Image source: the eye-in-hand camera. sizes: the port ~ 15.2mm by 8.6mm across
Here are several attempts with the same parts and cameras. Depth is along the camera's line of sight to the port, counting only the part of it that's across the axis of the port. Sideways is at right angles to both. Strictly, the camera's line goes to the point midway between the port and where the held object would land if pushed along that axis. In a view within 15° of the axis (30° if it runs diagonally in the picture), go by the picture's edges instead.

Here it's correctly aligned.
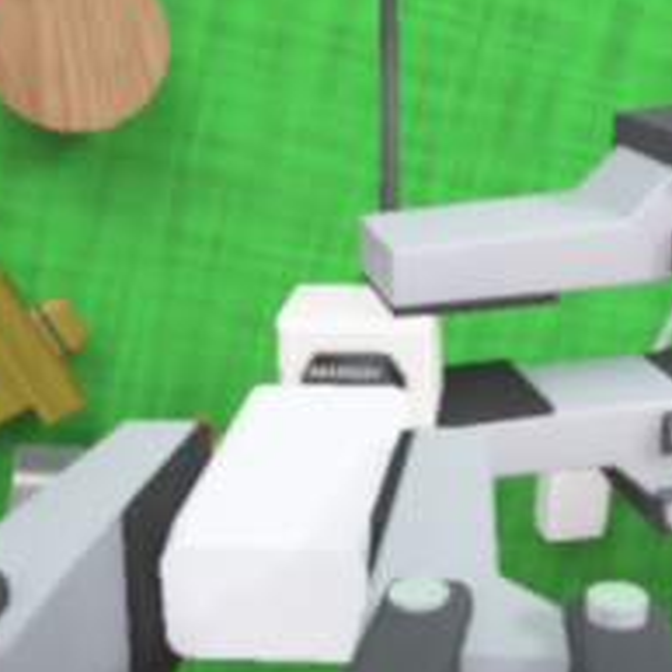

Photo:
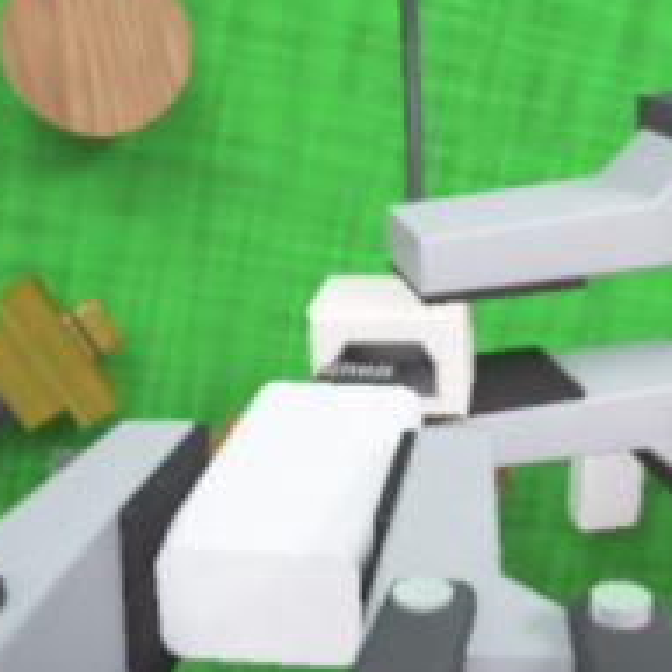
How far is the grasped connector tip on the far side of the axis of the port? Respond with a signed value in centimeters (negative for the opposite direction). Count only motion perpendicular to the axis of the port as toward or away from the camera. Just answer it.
0.2
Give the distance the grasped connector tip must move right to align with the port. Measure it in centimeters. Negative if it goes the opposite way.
0.2
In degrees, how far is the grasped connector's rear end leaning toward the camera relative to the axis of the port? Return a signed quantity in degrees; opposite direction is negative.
-1
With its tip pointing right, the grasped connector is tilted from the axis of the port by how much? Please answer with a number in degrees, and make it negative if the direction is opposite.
2
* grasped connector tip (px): (360, 390)

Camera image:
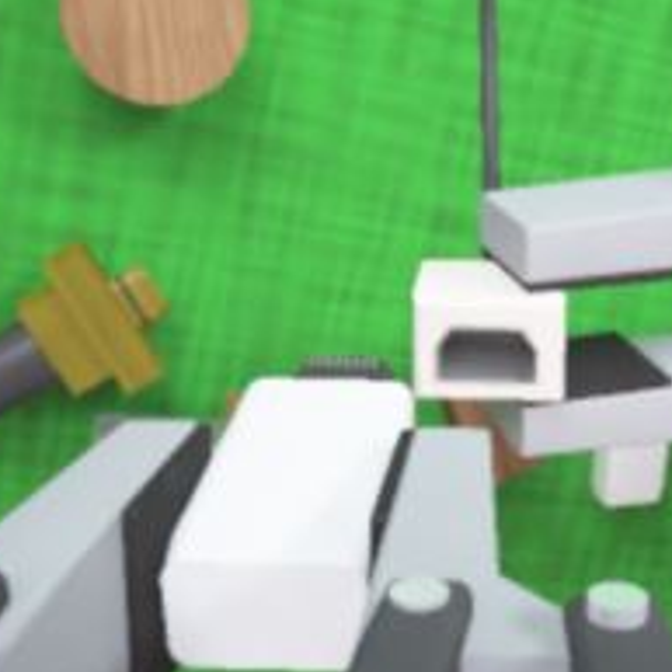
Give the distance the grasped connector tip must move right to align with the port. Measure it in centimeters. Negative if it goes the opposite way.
1.9
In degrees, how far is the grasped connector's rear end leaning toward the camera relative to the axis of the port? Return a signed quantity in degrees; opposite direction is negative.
-2
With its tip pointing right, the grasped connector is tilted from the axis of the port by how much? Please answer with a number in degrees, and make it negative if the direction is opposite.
0
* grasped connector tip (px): (346, 381)
